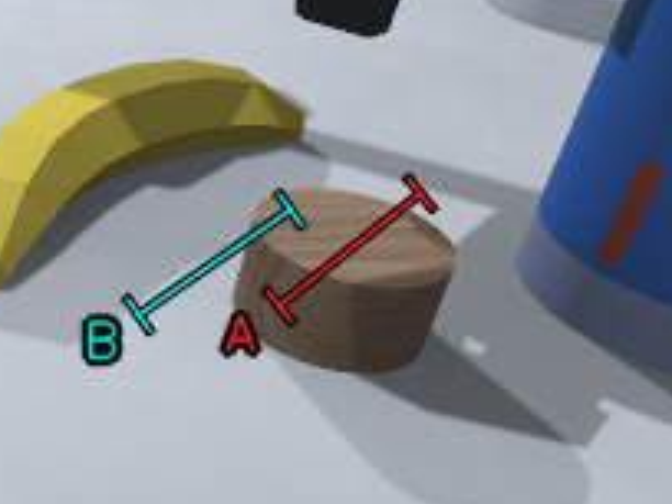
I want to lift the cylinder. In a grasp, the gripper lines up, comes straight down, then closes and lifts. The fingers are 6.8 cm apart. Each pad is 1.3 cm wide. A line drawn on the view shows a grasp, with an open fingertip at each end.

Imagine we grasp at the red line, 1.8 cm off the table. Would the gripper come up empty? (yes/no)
no
